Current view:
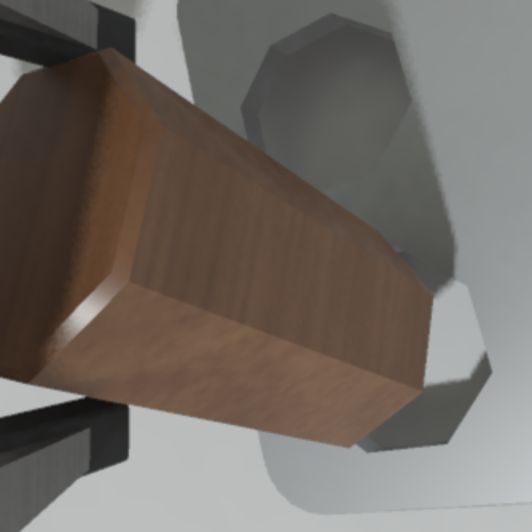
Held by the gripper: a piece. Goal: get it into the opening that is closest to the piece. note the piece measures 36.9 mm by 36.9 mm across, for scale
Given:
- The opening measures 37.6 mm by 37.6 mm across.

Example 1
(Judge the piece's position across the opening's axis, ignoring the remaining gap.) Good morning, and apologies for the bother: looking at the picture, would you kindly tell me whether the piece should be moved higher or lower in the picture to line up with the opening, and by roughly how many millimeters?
Lower, by 3 mm
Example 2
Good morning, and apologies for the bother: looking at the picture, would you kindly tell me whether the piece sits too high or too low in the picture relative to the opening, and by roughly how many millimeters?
Too high, by 3 mm
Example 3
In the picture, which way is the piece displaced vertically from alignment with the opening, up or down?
Up
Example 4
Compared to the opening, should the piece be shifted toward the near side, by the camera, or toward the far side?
Toward the near side, 2 mm.
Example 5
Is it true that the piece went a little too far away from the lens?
Yes
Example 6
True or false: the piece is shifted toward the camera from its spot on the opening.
False
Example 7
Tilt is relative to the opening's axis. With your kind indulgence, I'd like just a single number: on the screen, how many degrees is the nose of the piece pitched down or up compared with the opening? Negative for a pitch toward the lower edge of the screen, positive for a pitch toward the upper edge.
-12°
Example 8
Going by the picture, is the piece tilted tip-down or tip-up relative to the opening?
tip-down
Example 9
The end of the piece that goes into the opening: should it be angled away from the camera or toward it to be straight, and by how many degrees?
Away from the camera, 2°
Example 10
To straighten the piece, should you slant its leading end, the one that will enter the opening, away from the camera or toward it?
away
